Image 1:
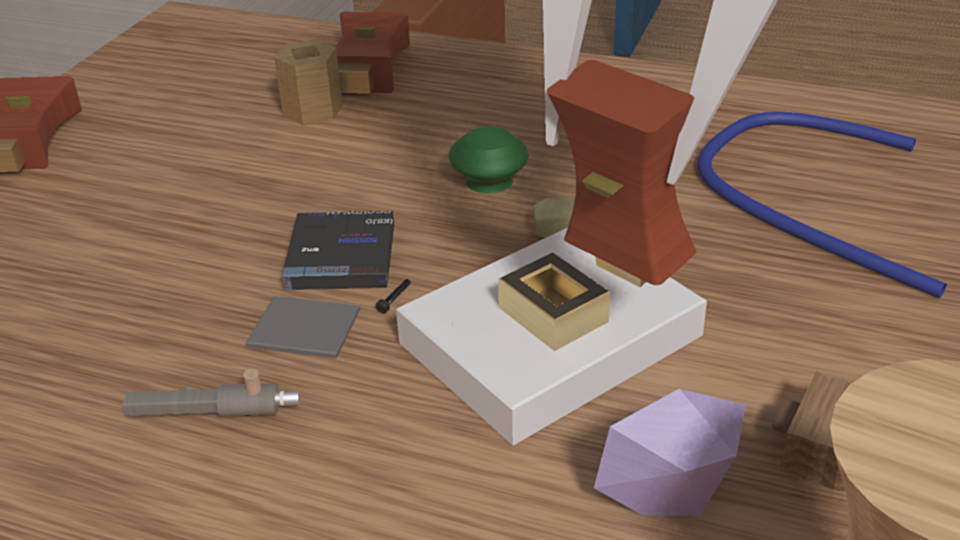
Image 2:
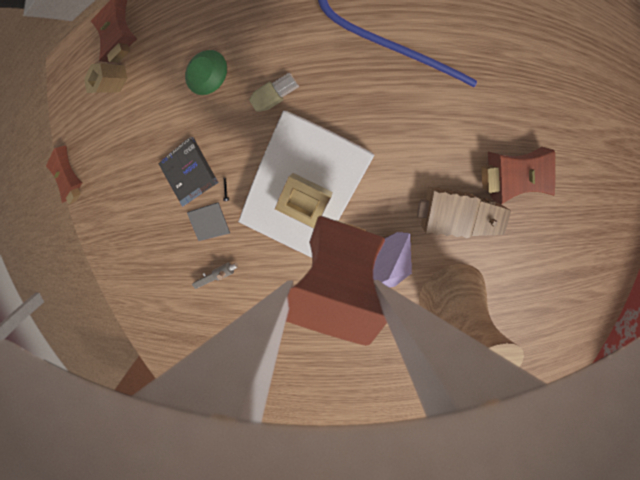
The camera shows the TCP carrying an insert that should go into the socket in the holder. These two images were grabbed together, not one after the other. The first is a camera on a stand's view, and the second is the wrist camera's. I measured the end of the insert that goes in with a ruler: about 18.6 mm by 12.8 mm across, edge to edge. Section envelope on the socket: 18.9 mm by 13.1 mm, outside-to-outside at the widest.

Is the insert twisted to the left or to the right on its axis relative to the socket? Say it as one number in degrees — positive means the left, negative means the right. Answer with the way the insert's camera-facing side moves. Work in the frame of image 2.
8.1

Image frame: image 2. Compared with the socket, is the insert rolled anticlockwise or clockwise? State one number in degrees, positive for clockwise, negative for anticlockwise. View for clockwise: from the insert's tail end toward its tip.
-8.1
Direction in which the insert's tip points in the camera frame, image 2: [0.16, -0.54, 0.83]
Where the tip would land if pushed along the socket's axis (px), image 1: (626, 323)
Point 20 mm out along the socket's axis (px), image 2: (296, 213)
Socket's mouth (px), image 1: (553, 284)
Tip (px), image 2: (347, 233)

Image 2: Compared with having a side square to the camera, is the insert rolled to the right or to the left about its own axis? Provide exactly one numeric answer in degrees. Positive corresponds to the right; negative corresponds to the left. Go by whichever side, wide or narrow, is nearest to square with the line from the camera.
12.2

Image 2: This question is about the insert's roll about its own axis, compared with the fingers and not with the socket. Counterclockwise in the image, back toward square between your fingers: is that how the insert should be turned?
Yes

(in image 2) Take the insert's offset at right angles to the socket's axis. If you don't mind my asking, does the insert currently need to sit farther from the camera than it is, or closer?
closer

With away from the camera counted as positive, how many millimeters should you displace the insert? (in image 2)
-1.4 mm
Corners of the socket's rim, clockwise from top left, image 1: (523, 279), (550, 265), (585, 289), (557, 304)
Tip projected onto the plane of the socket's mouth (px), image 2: (348, 219)

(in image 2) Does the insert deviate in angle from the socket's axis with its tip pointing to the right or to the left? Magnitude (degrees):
Right, 1.2°

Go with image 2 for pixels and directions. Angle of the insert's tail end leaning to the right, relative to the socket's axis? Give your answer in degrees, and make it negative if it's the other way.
-1.2
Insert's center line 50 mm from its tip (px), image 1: (622, 142)

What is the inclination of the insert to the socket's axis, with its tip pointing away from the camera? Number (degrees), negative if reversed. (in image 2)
-8.4

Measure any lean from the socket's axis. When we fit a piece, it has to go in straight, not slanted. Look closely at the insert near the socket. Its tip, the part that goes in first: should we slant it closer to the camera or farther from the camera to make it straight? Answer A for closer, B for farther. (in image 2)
B
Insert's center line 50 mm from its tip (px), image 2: (338, 290)
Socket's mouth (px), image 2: (301, 203)
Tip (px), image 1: (630, 266)

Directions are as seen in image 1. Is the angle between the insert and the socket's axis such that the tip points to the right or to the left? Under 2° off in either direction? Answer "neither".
Right
